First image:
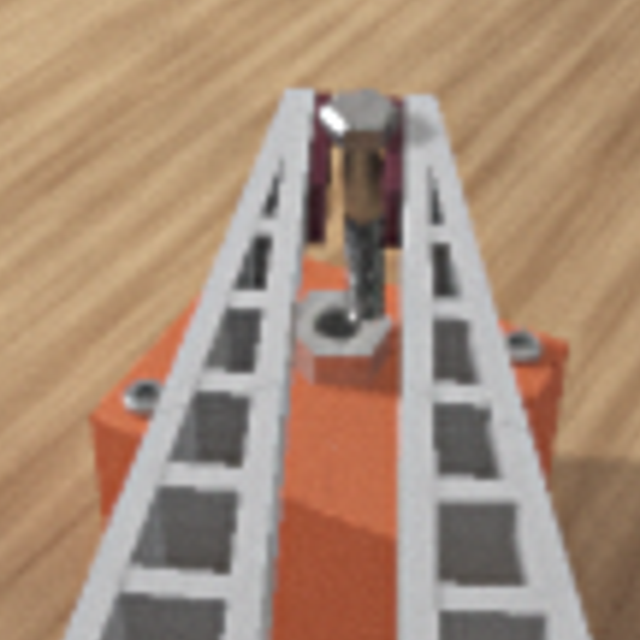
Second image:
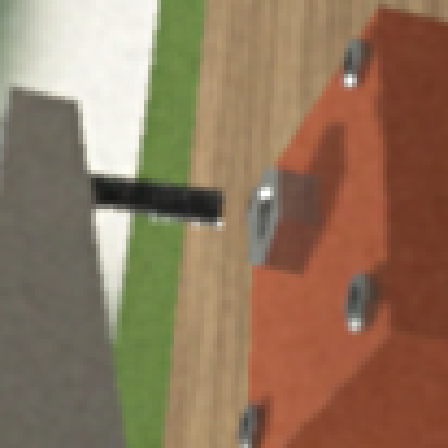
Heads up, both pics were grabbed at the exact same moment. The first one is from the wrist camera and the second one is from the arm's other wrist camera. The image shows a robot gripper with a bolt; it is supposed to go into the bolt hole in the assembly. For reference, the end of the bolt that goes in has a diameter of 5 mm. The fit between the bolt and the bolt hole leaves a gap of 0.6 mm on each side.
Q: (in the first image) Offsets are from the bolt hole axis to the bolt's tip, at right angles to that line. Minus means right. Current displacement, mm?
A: -4 mm
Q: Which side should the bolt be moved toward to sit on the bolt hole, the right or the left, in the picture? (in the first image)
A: left
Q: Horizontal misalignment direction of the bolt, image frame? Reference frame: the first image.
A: right
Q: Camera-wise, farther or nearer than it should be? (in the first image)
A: Nearer
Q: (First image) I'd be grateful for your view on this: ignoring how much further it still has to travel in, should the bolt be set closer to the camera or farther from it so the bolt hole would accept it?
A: farther
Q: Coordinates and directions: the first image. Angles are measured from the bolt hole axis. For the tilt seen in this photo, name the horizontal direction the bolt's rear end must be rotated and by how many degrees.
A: Right, 3°
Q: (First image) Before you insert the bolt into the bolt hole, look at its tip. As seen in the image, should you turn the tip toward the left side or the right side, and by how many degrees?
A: The left side, 3 degrees
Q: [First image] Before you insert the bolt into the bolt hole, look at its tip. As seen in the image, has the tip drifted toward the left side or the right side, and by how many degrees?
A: The right side, 3 degrees
